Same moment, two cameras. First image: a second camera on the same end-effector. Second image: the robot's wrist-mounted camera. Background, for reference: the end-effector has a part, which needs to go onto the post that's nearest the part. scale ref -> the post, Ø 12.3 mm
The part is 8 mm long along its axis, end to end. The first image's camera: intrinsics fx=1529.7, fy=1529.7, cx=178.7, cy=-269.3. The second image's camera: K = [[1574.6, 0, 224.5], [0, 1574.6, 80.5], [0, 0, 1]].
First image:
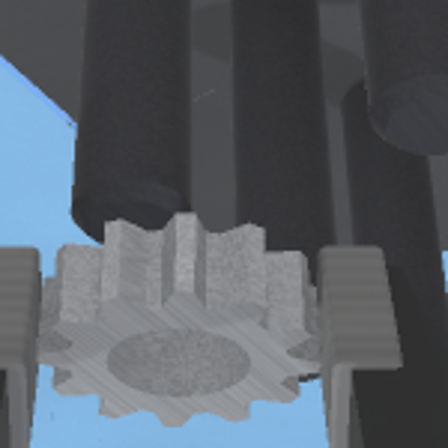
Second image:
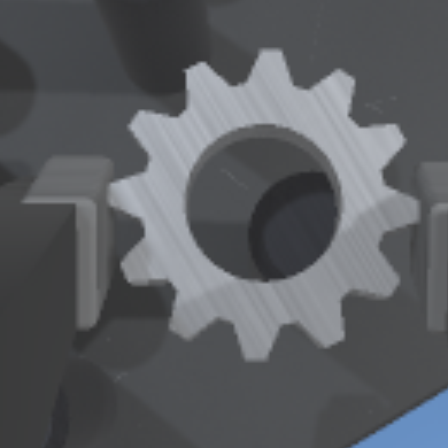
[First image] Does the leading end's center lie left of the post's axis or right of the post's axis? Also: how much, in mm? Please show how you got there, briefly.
Leading end at [179, 286], post at [131, 226]
Gap along the axis ≈ 5.6 mm
Pushed straight on, it lands at [180, 235]
Its miss has a component of 49.1 px right
Scale that way ≈ 9.94 px/mm
Offset = 49.1 / 9.94 = 4.9 mm
=> Right, 4.9 mm
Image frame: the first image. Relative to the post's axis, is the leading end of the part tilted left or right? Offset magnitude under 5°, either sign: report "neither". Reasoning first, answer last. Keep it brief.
Leading end at [179, 286]
10 mm back along its center line: [178, 386]
If it were straight, that would be at [179, 386]
The difference has a component of 0.8 px left
At about 10.71 px/mm, that's 0.8 / 10.71 = 0.1 mm
Its tail end leans asin(0.1 / 10) = 1° that way, so its leading end points right
=> neither
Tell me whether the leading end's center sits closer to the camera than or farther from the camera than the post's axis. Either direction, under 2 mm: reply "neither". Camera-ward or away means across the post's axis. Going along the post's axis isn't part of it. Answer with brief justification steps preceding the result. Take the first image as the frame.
Leading end at [179, 286], post at [131, 226]
Gap along the axis ≈ 5.6 mm
Pushed straight on, it lands at [180, 235]
Its miss has a component of 7.8 px farther from the camera
Scale that way ≈ 5.3 px/mm
Offset = 7.8 / 5.3 = 1.5 mm
=> neither
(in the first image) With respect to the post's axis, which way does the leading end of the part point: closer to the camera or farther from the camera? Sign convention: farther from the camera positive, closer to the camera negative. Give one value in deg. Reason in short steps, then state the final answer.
If it were straight, the part would be seen about 61° from end-on
It's seen about 61° from end-on
Its tail end leans 61 - 61 = 0°
=> 0
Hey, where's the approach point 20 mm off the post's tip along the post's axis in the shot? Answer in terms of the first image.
[124, 426]
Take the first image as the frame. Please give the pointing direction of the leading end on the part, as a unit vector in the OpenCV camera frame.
[0.01, -0.66, 0.75]
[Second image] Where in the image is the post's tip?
[313, 234]
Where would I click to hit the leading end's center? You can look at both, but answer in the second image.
[262, 211]
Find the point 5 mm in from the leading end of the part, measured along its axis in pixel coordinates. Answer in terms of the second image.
[263, 205]
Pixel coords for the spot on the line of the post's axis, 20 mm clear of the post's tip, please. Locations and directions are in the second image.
[323, 213]
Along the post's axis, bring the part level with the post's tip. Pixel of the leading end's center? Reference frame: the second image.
[261, 216]
